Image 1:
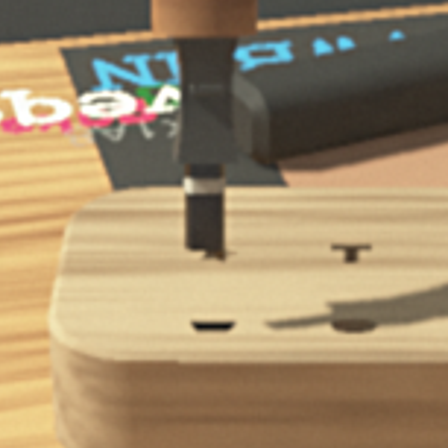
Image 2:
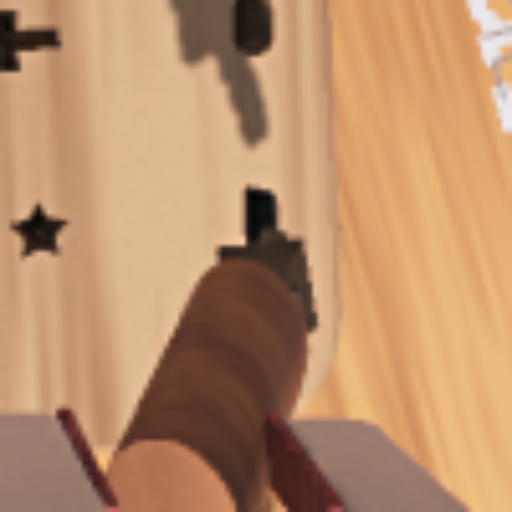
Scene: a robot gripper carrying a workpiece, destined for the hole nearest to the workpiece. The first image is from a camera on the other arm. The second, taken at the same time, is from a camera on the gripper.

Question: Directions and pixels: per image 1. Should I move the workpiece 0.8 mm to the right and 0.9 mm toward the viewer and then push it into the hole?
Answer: Not yet. Swing the workpiece's back end 19 degrees toward the viewer, pivoting on its tip. Turn it 7 degrees clockwise, as seen from its back end. Then make that move, and push it straight in.
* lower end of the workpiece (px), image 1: x=205, y=250
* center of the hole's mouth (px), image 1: x=213, y=326
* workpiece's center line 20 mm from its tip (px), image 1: x=205, y=87
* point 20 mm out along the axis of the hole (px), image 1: x=210, y=181
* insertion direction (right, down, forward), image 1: [0.02, 0.89, 0.45]
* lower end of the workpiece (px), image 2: x=279, y=254
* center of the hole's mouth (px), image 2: x=261, y=217
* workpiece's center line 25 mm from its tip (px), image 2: x=248, y=333
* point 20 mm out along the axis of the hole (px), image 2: x=319, y=272
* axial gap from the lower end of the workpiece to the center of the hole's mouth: 10.2 mm
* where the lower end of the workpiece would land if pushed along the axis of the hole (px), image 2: x=251, y=226
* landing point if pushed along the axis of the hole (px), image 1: x=206, y=322

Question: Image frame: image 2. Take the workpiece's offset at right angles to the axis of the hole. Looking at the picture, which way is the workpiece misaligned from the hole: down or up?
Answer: Down
